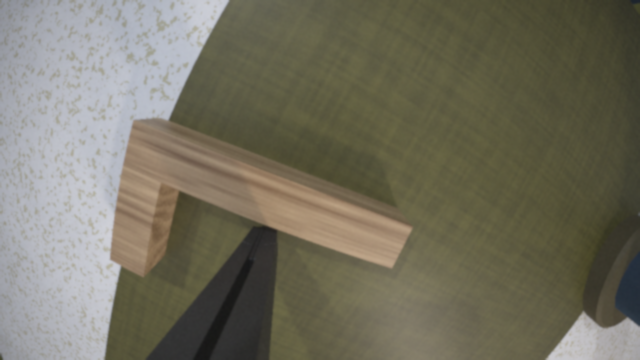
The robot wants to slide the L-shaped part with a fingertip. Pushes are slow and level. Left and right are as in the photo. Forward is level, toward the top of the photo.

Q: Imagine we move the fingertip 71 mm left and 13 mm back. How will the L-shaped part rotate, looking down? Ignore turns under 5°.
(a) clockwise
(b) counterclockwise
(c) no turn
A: a

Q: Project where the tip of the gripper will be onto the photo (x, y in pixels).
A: (133, 257)

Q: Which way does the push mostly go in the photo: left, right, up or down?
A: left
